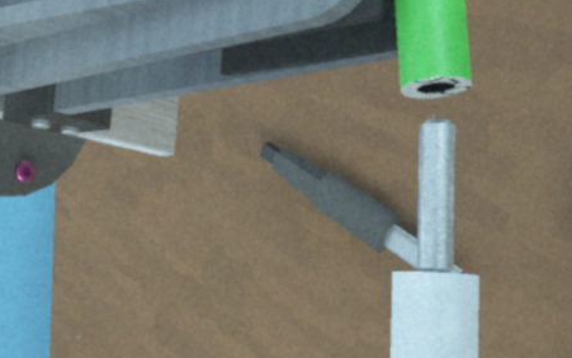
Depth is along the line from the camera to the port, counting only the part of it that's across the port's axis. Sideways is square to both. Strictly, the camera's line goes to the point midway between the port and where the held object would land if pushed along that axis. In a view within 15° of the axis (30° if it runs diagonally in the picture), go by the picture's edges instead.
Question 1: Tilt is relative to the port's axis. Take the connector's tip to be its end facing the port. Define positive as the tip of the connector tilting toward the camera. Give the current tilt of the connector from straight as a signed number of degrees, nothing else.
4
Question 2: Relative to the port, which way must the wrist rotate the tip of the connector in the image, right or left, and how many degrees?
Left, 5 degrees
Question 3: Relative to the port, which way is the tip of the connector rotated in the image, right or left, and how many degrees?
Right, 5 degrees
